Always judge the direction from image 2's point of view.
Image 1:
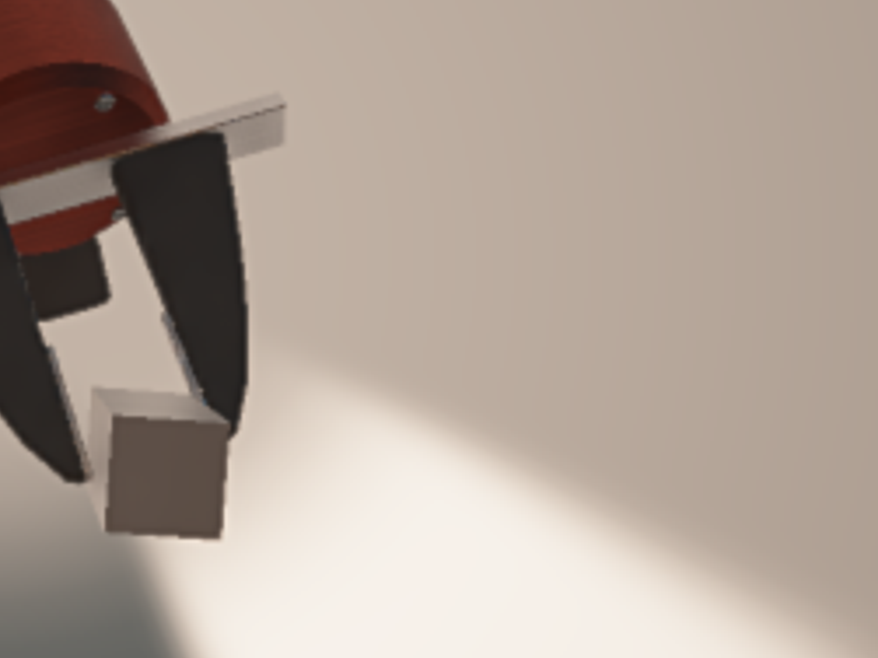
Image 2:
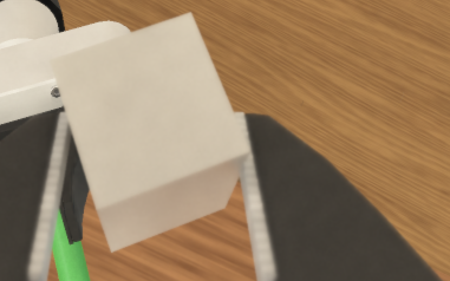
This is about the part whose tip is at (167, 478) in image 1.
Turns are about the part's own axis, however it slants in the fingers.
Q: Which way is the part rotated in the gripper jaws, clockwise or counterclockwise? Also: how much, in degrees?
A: 20 degrees counterclockwise
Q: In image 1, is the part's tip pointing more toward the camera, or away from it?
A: Toward
